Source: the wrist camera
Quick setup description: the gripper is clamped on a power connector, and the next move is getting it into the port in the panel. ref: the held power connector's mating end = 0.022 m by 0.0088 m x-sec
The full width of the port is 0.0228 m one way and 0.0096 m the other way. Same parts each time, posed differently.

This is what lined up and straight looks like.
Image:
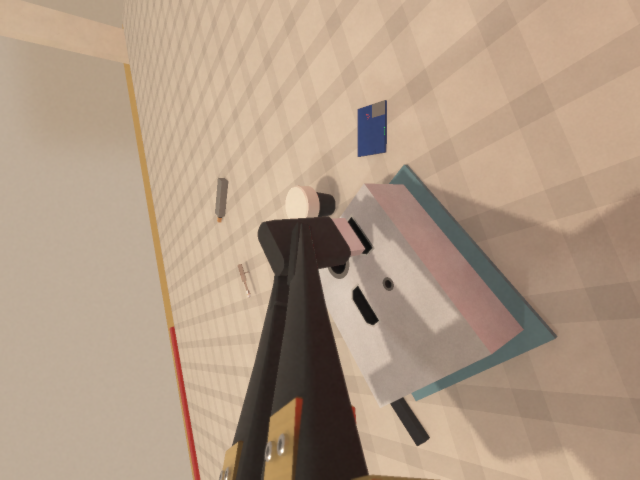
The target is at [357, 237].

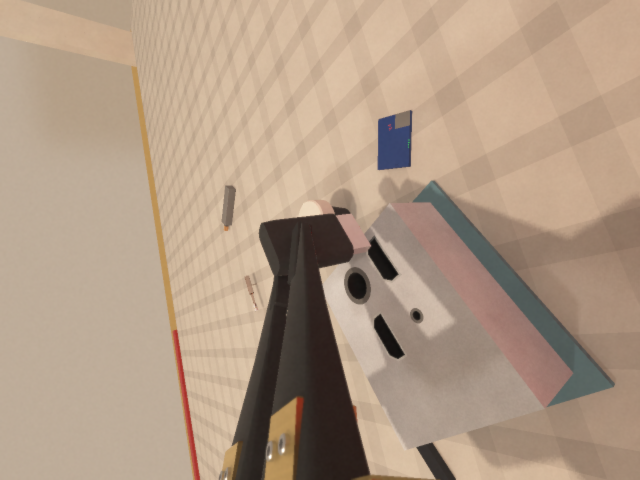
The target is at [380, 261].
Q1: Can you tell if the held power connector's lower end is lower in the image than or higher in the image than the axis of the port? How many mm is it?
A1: 15.4 mm higher
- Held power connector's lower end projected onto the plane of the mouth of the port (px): [362, 233]

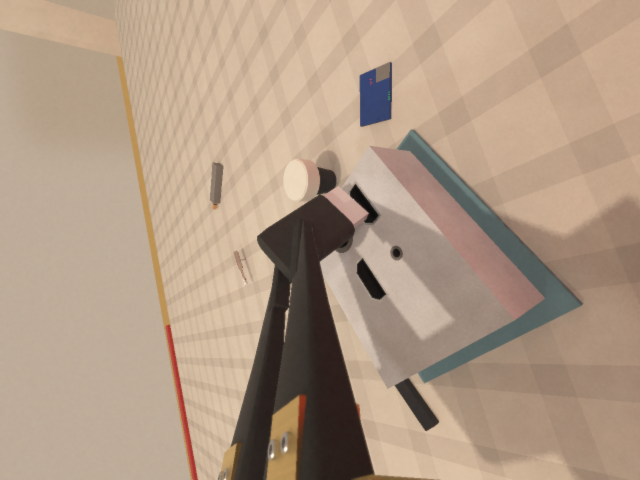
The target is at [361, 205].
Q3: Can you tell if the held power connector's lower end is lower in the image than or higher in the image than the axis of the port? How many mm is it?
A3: 0.8 mm higher
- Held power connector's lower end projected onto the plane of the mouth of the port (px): [356, 204]

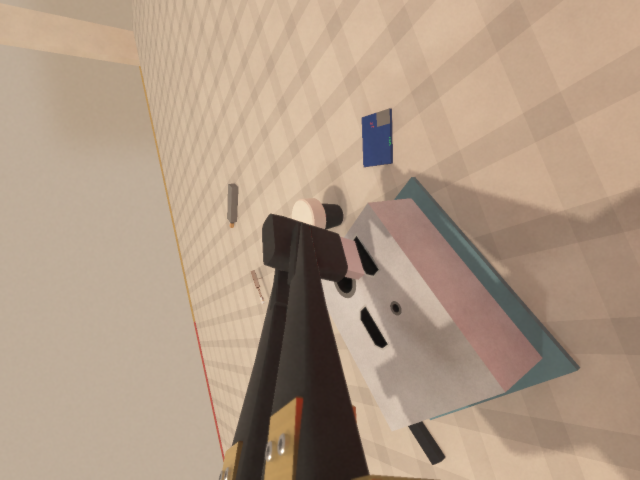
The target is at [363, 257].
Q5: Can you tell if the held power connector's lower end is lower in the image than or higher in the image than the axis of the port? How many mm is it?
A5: 1.2 mm lower
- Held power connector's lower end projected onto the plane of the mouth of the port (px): [361, 260]

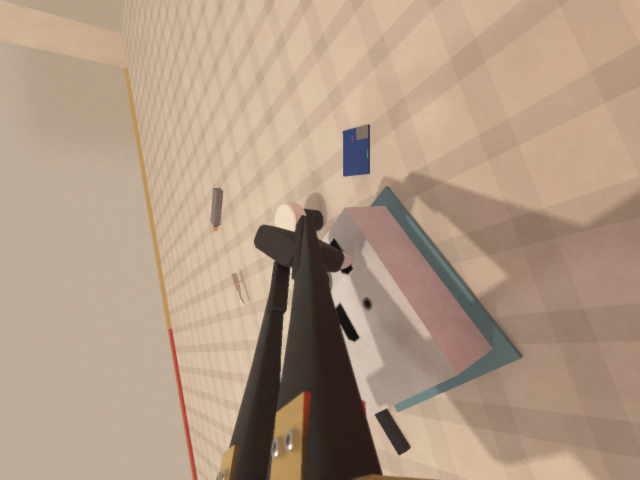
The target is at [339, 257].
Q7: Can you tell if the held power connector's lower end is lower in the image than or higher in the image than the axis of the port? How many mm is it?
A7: 0.9 mm higher
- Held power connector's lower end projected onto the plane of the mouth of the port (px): [341, 255]

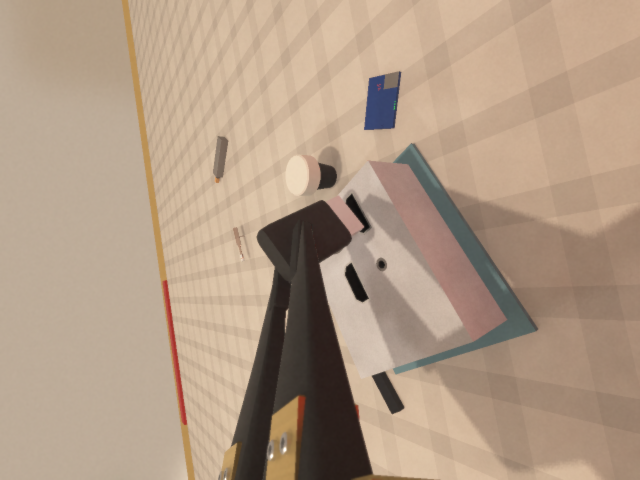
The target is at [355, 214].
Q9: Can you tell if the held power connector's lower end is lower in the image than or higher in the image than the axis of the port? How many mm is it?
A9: 0.0 mm
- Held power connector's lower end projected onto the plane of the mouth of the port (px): [355, 214]
